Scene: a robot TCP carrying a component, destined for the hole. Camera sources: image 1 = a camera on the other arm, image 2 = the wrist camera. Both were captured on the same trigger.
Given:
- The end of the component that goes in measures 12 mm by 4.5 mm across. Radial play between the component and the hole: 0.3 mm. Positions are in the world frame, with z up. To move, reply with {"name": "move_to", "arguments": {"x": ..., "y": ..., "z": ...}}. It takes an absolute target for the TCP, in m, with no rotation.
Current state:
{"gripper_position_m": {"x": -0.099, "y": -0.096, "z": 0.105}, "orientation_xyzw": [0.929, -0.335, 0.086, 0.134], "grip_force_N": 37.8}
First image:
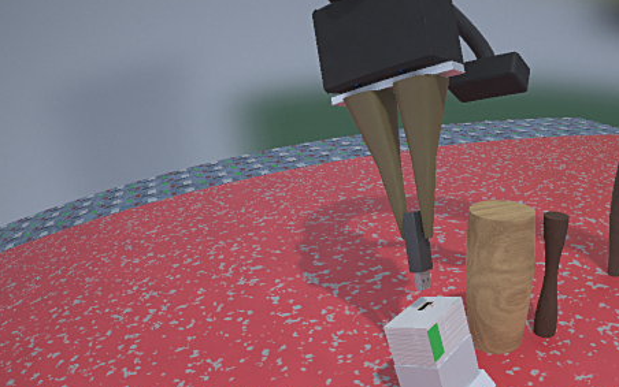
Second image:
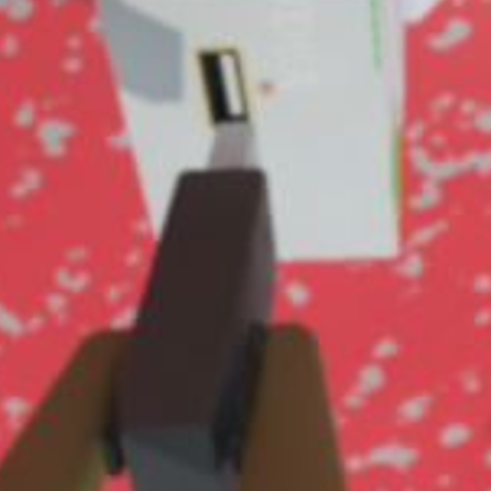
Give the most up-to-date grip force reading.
37.8 N
